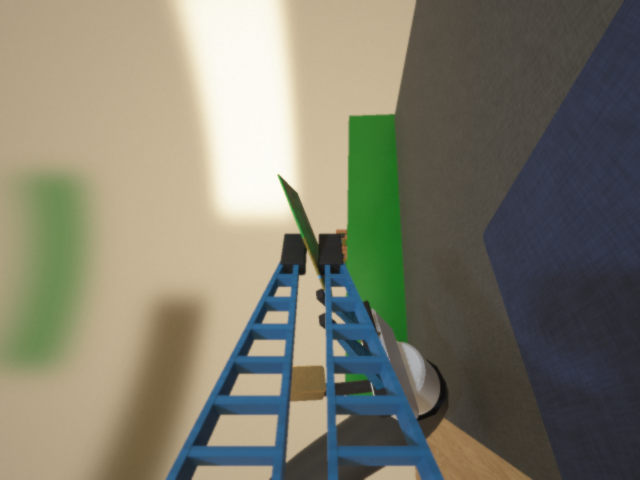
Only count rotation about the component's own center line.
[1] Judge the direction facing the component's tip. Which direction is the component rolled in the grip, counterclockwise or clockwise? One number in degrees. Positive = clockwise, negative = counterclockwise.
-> 22
